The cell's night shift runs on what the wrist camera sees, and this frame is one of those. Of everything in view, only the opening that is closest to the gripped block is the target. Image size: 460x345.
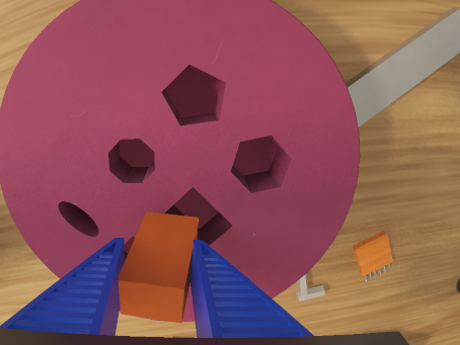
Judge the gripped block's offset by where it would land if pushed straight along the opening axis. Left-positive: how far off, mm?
10 mm

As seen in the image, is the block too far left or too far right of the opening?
Too far left

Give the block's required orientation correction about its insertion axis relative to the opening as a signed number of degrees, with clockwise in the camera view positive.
42°

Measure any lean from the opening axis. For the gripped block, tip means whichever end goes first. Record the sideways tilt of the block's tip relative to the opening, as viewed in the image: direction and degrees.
Right, 6°

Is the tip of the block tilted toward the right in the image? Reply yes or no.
yes

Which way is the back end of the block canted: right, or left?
It's canted left.

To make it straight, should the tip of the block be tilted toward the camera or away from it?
The tip should be tilted 7° away from the camera.

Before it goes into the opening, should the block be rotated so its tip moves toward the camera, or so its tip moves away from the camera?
It should be rotated so its tip moves away from the camera.

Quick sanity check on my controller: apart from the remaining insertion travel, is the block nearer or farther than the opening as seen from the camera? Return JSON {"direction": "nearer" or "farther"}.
{"direction": "farther"}

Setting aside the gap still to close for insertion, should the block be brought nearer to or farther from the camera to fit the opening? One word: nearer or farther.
nearer

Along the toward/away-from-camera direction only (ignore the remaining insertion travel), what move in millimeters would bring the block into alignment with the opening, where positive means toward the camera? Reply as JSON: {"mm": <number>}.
{"mm": 4}
